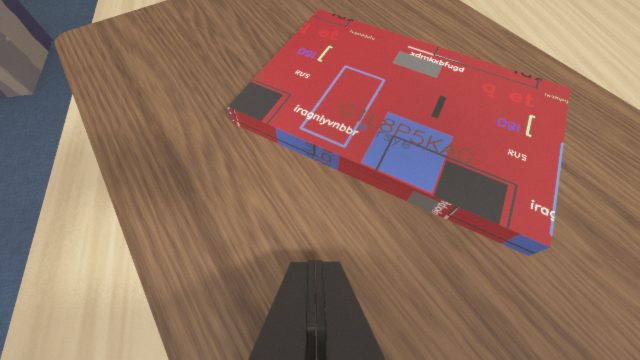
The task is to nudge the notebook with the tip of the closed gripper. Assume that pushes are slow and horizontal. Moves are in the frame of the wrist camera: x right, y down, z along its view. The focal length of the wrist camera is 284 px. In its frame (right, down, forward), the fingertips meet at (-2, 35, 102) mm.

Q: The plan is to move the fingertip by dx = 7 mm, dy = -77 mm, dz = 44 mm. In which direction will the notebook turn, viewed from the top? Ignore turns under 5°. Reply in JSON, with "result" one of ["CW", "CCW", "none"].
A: {"result": "CW"}

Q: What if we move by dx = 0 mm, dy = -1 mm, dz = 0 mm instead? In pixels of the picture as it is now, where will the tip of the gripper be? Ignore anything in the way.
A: (315, 273)

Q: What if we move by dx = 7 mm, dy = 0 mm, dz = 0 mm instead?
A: (334, 275)
